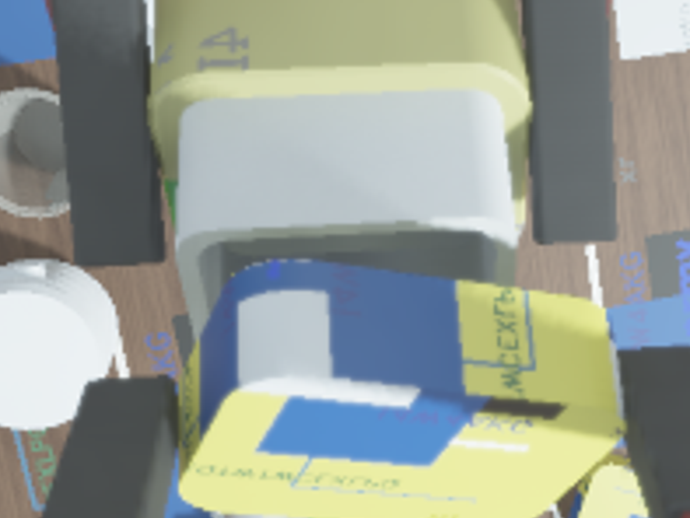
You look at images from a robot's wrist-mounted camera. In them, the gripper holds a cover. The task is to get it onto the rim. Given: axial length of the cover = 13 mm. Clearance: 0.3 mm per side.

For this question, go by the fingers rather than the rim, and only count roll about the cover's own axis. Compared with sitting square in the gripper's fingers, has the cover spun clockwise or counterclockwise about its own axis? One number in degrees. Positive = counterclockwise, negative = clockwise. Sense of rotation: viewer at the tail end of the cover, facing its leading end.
-20.7
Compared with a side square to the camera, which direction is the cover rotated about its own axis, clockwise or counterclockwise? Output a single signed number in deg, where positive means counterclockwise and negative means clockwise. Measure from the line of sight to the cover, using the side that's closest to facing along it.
-20.6
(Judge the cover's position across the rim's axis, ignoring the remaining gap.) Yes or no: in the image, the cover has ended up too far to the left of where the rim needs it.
No
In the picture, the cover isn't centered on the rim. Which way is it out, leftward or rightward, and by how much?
Rightward, 4 mm
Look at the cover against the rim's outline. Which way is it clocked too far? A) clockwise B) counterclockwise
A
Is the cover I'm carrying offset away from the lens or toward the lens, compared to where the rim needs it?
It's offset toward the lens.
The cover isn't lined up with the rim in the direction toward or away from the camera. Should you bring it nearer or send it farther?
Farther
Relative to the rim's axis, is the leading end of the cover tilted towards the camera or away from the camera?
Towards
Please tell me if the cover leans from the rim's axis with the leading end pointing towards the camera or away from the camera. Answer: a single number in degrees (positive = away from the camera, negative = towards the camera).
-8.2
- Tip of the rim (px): [353, 305]
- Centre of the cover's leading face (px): [393, 354]
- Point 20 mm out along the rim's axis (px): [360, 455]
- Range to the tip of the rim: 17.8 cm
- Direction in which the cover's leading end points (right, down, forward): [-0.10, -0.90, 0.43]
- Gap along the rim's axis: 8 mm
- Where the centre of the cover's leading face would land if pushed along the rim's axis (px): [390, 294]
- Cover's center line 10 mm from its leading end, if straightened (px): [398, 430]
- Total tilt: 8.2°
